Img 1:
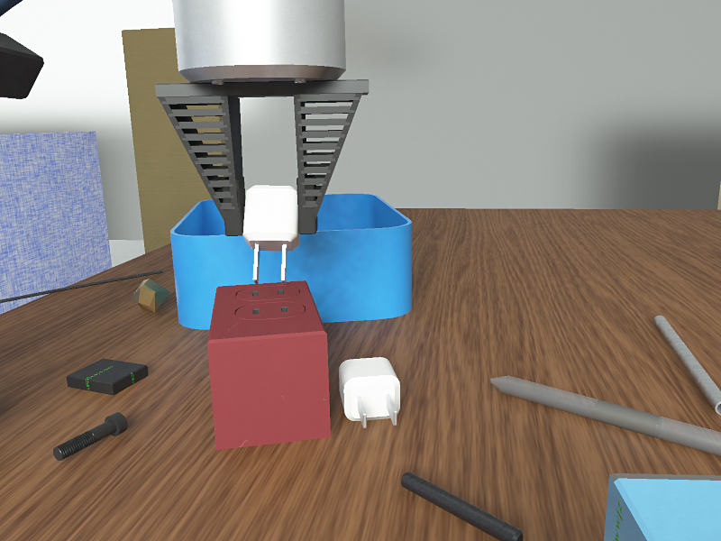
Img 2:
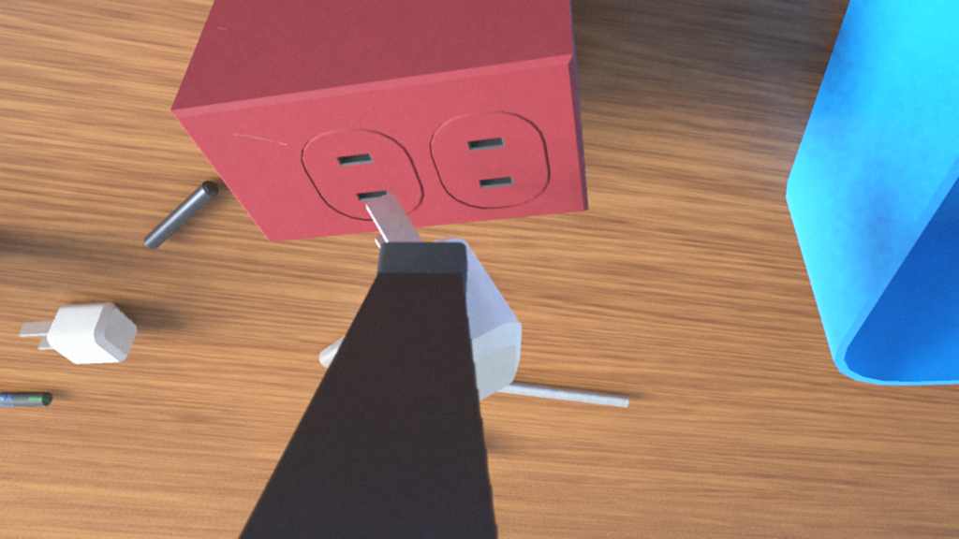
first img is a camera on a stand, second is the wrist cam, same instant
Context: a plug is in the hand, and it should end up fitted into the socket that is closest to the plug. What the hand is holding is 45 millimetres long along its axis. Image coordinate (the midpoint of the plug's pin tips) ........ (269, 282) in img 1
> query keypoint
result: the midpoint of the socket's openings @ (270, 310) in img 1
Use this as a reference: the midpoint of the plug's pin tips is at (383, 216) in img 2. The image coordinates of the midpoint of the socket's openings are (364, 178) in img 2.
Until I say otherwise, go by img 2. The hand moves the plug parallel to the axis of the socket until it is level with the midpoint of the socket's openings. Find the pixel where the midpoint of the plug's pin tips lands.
(388, 177)

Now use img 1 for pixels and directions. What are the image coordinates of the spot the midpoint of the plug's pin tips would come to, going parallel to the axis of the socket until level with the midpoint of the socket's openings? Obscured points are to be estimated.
(270, 306)

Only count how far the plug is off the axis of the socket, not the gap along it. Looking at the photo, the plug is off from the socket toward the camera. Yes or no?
No

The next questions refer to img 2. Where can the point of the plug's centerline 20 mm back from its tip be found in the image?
(423, 283)

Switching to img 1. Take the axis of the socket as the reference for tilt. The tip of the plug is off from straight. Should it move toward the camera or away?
away

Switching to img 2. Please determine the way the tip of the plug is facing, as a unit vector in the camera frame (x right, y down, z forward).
[-0.48, -0.74, 0.47]

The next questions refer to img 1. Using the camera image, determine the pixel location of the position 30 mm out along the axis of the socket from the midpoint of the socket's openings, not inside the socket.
(266, 245)

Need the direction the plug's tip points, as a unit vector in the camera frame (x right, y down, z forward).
[-0.01, 0.96, -0.29]

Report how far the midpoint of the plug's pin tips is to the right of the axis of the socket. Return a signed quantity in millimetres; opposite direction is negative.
0.3

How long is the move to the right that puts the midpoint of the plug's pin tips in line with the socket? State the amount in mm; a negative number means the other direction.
-0.3

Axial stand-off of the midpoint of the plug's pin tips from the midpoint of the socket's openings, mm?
11.6 mm

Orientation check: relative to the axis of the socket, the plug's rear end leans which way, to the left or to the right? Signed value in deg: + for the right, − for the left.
6.1

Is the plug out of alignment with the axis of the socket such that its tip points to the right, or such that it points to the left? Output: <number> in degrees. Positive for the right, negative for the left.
-6.1

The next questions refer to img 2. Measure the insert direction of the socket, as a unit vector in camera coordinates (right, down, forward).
[0.03, -0.83, 0.56]

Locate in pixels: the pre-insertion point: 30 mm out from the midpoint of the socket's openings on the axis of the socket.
(346, 287)

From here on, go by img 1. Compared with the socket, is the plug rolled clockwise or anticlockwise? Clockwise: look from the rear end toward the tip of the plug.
clockwise
